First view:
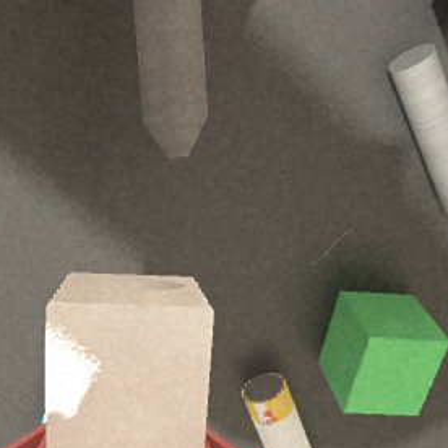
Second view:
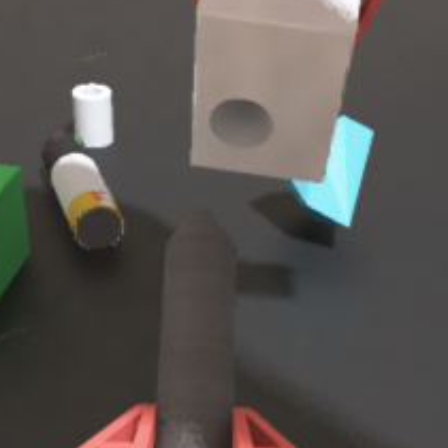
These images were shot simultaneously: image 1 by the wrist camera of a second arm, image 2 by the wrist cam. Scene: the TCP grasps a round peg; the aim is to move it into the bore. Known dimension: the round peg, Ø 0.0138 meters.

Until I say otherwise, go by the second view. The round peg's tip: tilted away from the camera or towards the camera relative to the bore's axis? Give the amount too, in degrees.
towards, 9 degrees

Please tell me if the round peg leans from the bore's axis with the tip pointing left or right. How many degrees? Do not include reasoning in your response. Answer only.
left, 8 degrees

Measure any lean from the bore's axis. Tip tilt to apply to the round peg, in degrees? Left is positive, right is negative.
-8°

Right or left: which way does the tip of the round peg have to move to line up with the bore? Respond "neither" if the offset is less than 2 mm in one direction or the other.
right

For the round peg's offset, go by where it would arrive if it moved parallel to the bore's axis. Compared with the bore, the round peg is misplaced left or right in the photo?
Left

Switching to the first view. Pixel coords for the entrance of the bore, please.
(152, 284)

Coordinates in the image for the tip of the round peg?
(178, 158)

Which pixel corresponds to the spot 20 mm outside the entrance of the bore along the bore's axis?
(156, 191)

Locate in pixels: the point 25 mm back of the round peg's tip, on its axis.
(169, 34)

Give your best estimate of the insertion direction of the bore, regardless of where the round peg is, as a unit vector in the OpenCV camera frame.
[-0.04, 0.96, 0.28]

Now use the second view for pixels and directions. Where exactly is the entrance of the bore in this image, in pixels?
(241, 124)

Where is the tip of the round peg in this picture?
(202, 213)

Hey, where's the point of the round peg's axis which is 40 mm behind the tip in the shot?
(195, 400)

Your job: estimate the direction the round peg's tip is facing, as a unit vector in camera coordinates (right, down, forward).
[0.01, -0.91, 0.42]

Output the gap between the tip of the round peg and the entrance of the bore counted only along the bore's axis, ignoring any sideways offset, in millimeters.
26.9 mm

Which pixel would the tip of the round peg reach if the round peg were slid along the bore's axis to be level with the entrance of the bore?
(221, 122)

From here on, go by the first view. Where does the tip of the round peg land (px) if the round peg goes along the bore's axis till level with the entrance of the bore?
(171, 285)

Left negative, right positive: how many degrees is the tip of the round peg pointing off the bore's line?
7°

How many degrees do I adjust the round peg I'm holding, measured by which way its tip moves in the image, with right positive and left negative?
-7°
